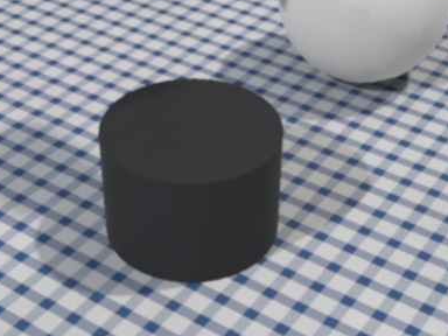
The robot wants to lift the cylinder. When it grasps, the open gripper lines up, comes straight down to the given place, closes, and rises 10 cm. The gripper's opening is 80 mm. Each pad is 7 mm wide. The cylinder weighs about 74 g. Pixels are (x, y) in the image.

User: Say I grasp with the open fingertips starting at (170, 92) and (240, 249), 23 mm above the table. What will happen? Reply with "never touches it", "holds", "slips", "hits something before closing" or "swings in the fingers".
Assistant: holds
